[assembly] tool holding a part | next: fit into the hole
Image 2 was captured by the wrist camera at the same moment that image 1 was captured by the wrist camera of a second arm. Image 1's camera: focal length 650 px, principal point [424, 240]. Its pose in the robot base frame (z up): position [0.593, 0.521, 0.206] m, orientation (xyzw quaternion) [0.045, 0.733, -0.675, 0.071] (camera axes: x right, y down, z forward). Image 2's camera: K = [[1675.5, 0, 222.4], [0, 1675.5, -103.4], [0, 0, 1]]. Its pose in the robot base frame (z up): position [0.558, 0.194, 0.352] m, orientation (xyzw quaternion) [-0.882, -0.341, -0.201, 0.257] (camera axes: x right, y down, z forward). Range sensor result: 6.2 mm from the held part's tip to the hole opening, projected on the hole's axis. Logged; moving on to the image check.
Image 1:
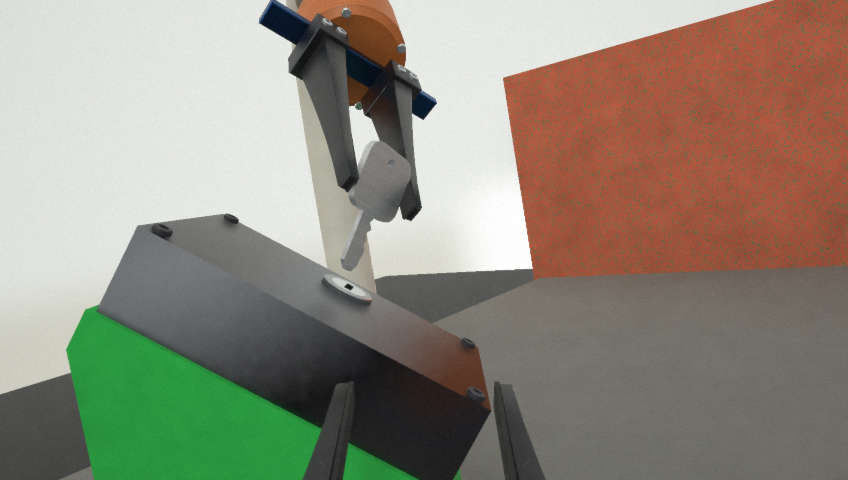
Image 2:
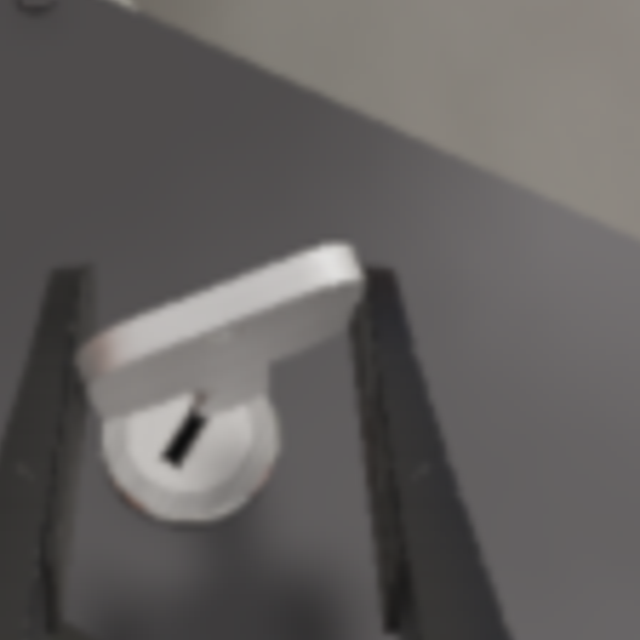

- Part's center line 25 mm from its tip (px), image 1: [369, 210]
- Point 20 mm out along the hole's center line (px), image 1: [372, 242]

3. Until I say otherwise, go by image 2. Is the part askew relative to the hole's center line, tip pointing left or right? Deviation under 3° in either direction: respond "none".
none

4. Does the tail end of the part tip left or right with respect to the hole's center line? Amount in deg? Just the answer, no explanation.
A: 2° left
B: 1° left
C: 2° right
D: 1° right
A

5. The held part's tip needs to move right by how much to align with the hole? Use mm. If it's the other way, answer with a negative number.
-4.8
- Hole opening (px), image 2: [189, 431]
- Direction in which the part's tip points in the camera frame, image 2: [0.02, 0.44, 0.90]

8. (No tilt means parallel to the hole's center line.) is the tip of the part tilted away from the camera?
yes

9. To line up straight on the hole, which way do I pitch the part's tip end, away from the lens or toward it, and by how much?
Toward the lens, 17°
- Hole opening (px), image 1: [348, 287]
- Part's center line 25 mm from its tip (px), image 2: [225, 360]
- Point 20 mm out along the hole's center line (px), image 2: [187, 350]
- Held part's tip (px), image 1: [346, 269]
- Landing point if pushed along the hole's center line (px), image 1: [339, 283]
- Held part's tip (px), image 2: [229, 401]

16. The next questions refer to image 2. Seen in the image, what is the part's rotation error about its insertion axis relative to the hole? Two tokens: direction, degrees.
clockwise 39

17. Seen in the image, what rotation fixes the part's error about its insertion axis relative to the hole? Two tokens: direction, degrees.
anticlockwise 39
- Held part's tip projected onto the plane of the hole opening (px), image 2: [229, 424]

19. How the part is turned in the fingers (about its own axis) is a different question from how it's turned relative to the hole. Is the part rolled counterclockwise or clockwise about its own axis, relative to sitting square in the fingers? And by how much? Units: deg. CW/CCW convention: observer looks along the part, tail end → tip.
21° counterclockwise

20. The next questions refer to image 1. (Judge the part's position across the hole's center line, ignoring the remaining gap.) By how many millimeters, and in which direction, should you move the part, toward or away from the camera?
2.9 mm away from the camera
